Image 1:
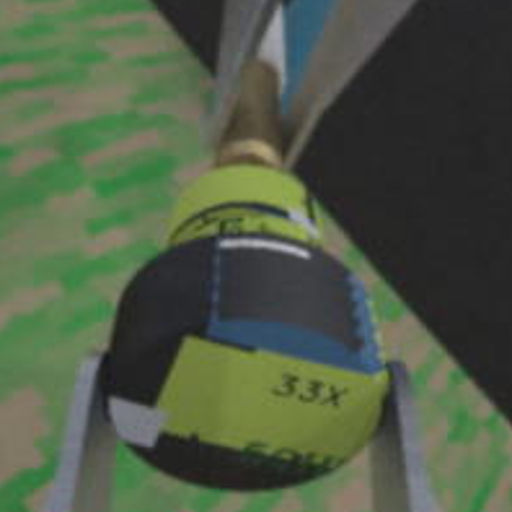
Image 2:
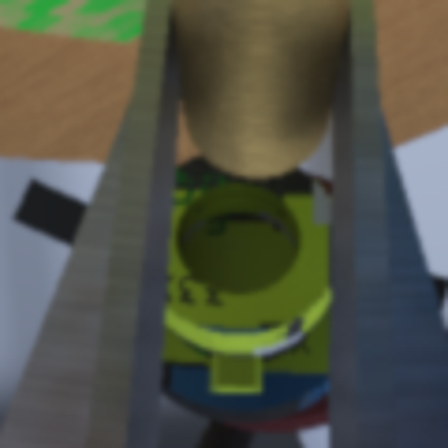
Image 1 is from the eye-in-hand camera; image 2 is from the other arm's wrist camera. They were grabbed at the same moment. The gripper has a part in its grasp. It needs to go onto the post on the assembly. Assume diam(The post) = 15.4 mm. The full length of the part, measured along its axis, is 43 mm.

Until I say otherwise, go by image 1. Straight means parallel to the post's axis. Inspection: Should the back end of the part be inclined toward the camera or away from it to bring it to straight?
The back end should be inclined 1.7° away from the camera.

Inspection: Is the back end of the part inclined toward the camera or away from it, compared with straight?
The back end is inclined 1.7° toward the camera.

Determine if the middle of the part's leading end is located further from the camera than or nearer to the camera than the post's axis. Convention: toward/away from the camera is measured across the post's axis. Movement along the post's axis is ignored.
Nearer

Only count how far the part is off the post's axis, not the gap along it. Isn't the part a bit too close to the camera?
Yes

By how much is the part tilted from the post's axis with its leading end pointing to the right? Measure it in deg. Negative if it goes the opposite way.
-1.5

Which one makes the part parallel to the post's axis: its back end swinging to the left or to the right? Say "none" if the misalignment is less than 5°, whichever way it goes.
none

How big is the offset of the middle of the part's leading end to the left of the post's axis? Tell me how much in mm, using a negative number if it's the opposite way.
0.0

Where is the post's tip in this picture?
(247, 175)

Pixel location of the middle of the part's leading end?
(245, 230)

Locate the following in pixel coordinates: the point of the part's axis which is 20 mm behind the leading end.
(244, 303)

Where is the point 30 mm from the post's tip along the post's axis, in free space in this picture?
(243, 263)

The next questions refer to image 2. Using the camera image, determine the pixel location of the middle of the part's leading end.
(238, 238)

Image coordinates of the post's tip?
(256, 119)

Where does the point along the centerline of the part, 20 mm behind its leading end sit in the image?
(240, 280)

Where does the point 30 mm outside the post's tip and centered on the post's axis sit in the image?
(252, 206)

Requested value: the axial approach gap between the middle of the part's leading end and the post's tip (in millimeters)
27.6

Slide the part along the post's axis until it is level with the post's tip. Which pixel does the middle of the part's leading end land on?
(237, 163)

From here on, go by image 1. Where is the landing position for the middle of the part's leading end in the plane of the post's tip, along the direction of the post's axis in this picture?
(248, 152)

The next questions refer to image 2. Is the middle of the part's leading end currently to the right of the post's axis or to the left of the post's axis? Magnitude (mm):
1.8 mm left
